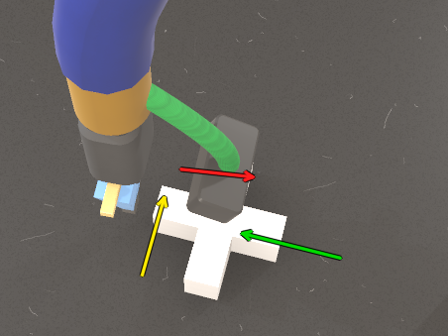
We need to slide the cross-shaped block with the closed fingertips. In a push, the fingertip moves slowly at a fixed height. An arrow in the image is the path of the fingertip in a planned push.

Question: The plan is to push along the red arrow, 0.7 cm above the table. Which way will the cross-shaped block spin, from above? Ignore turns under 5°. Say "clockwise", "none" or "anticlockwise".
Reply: clockwise
